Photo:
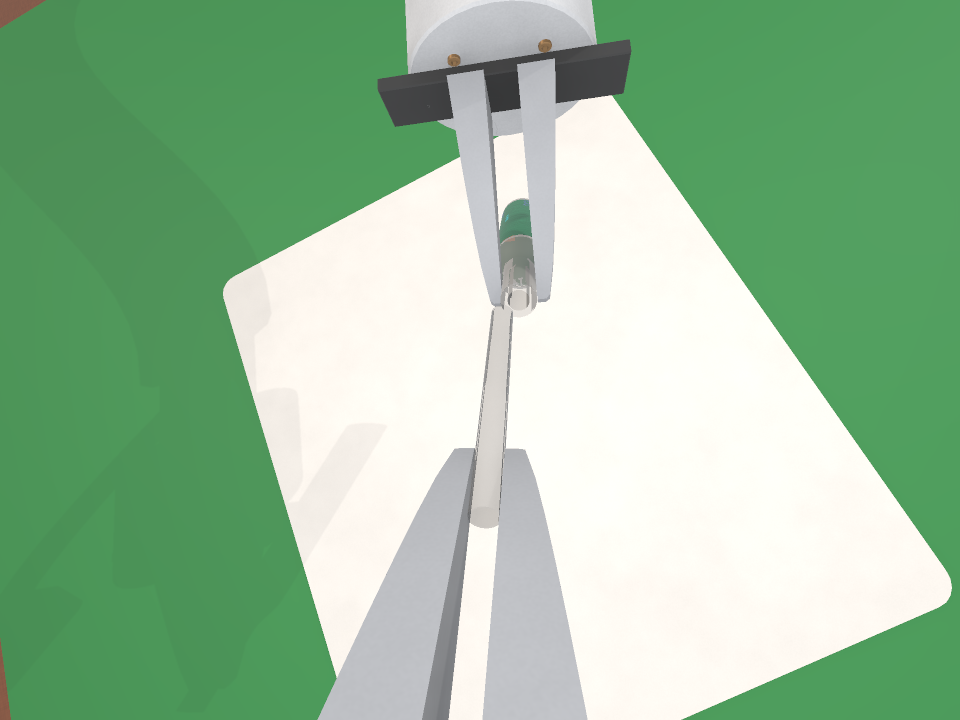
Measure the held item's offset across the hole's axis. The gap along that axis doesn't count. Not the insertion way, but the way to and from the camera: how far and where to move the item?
0.9 mm farther from the camera

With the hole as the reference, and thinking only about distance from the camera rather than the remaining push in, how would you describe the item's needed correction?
Further from the camera

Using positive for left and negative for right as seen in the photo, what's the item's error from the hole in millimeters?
+5.0 mm

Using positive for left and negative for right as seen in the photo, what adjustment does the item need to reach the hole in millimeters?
-5.0 mm

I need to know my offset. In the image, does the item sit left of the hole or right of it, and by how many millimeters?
Left of it, 5.0 mm

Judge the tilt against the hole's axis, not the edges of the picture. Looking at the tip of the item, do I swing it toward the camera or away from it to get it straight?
Away

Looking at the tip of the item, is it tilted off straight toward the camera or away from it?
Toward
